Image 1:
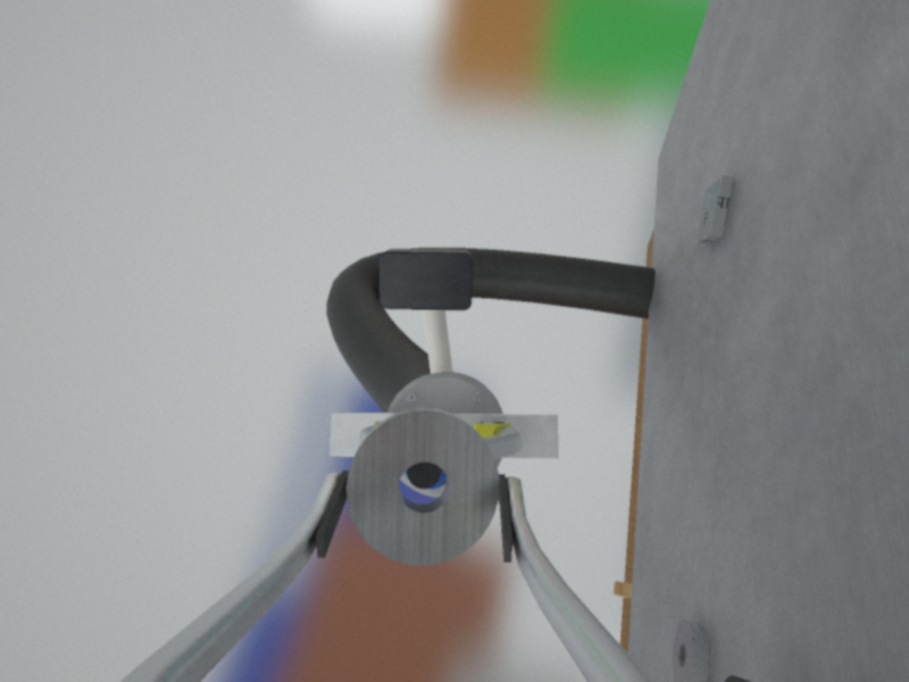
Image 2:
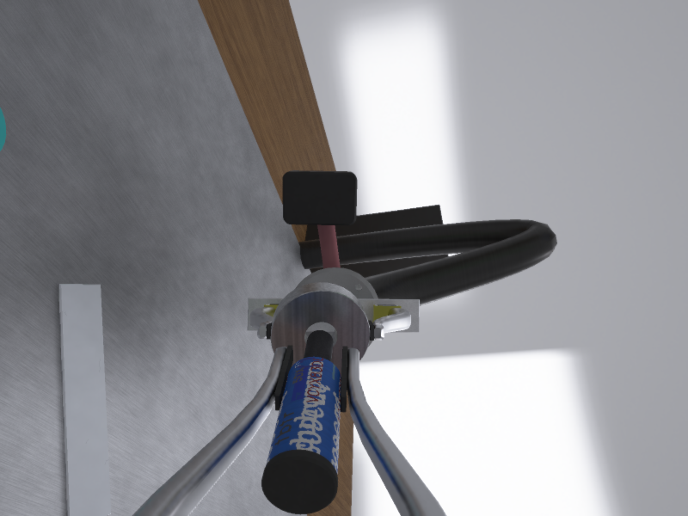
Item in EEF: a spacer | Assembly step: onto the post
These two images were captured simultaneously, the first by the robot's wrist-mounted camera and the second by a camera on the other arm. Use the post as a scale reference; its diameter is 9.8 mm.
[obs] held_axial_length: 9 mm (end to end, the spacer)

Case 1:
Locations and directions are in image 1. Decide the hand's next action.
Swing the spacer's tail end 8° left and 3° toward the top of the picture, pivoting on its leading end. Move the spacer 1.5 mm toward the top of the picture. Then slide it straight on.
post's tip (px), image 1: [424, 471]
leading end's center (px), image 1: [422, 480]
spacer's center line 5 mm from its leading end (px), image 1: [423, 484]
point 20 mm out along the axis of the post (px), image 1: [417, 482]
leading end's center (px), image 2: [321, 337]
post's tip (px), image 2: [320, 341]
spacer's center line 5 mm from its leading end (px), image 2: [320, 331]
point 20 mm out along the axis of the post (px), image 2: [323, 316]
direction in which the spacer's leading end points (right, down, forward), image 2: [0.11, 0.29, -0.95]
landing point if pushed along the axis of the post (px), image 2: [320, 345]
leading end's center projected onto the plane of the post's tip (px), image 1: [424, 477]
